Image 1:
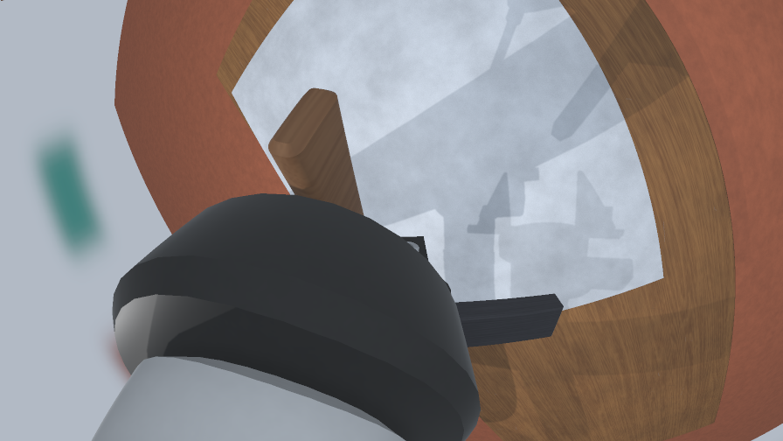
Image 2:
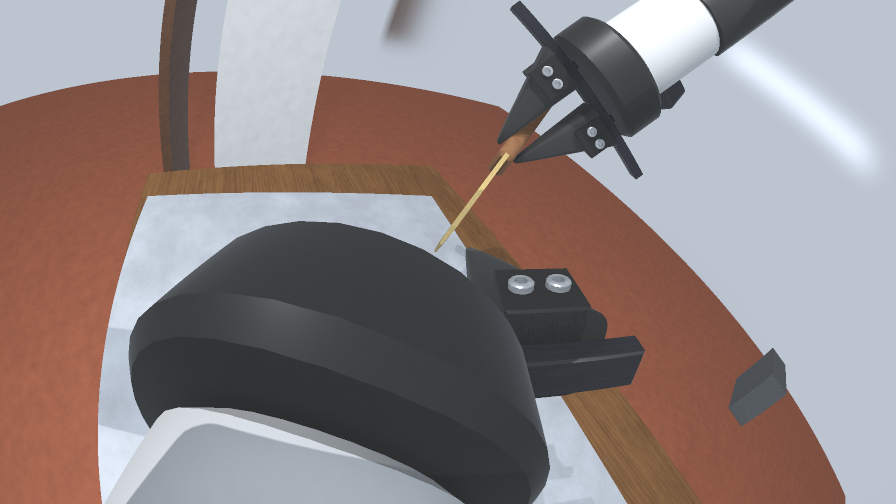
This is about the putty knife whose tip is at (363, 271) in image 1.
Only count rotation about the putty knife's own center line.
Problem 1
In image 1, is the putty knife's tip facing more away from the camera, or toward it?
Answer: Away
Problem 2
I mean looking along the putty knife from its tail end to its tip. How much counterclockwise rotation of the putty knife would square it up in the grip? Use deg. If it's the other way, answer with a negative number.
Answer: 19.9
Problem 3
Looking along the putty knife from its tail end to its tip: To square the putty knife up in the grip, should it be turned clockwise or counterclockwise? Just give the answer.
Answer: Counterclockwise
